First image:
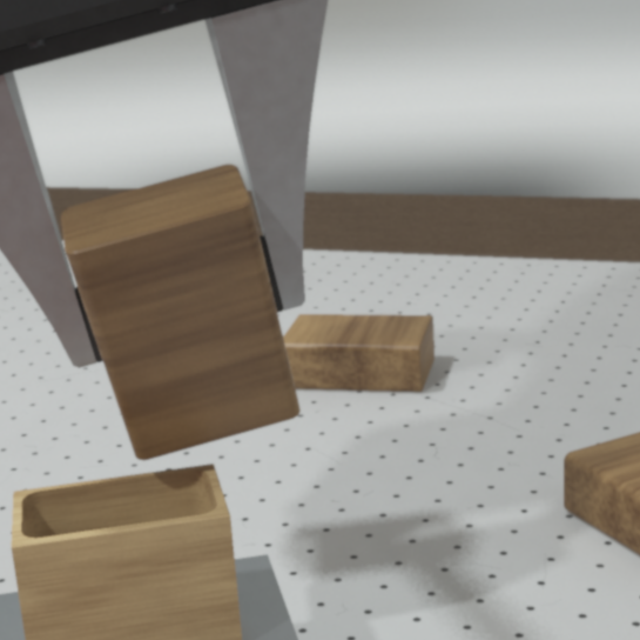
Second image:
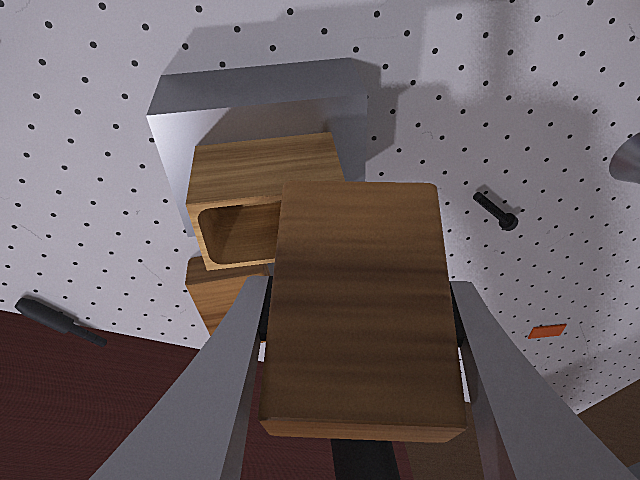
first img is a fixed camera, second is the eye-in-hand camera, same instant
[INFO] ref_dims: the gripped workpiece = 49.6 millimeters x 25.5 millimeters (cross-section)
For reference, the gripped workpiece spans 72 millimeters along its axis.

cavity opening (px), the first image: (118, 502)
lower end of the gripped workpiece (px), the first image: (213, 414)
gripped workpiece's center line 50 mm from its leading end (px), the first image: (173, 274)
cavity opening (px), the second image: (272, 231)
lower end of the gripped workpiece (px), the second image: (357, 204)
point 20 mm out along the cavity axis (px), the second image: (275, 268)
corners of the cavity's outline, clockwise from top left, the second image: (194, 209), (339, 193), (341, 250), (211, 266)
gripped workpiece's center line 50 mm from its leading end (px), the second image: (358, 347)
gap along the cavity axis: 14.2 mm
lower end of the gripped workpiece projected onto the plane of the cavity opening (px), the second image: (350, 180)
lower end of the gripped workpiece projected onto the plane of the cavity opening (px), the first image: (217, 458)
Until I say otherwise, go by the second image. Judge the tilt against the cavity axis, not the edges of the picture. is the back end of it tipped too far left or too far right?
left
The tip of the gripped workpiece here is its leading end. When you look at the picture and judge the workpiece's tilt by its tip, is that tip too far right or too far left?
The tip is too far right.
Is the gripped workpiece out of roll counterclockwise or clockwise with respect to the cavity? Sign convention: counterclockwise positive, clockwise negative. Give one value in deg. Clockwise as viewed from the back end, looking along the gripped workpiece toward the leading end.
-1
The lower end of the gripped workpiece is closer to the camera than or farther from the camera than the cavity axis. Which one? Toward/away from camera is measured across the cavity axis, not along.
closer
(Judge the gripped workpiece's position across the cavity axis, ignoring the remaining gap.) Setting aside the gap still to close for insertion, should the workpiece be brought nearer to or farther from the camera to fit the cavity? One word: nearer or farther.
farther
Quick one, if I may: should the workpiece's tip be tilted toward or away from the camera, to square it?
Away
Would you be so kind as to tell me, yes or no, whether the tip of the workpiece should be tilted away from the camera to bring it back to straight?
Yes
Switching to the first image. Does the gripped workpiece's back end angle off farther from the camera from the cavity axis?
no
